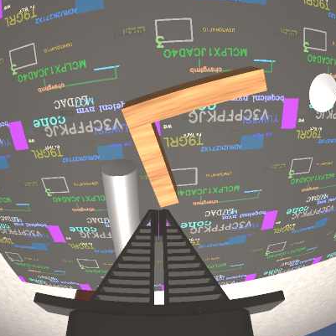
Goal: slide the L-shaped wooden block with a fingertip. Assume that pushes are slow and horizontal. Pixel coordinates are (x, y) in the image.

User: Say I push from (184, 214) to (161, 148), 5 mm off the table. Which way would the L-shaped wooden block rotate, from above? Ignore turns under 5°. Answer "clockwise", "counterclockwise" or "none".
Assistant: clockwise
